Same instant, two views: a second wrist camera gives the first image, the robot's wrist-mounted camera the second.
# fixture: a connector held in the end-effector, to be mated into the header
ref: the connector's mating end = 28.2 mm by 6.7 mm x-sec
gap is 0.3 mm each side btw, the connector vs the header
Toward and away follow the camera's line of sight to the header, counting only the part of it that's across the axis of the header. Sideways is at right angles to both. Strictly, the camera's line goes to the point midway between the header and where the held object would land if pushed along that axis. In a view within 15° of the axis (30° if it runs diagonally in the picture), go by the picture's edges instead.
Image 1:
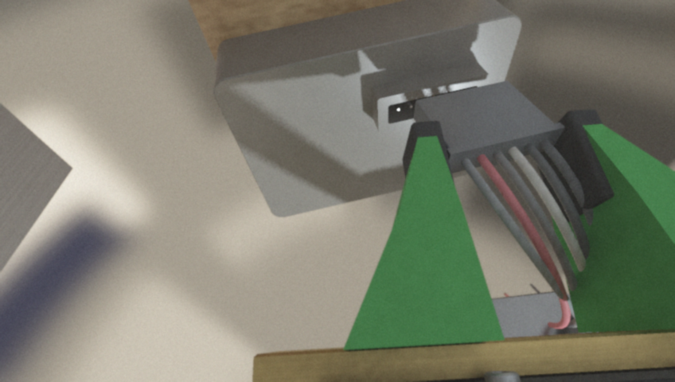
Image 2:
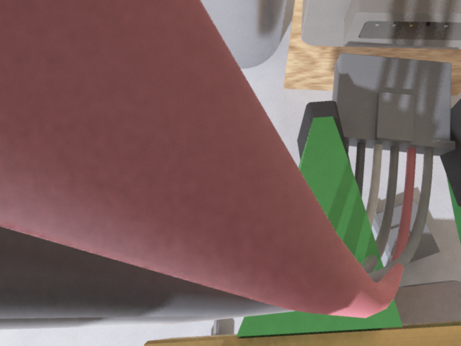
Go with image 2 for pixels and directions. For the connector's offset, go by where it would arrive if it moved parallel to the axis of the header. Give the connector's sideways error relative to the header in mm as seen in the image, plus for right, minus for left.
-6.8 mm
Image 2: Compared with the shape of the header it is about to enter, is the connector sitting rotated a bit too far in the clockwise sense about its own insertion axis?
Yes
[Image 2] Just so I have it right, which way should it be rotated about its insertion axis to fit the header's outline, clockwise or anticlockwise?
Anticlockwise
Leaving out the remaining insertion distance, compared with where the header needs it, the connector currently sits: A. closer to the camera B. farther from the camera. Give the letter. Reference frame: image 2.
B
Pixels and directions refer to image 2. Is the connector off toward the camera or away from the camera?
away from the camera
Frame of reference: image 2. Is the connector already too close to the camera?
No
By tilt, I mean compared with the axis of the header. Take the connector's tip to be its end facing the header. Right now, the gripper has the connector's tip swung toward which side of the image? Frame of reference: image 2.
Right
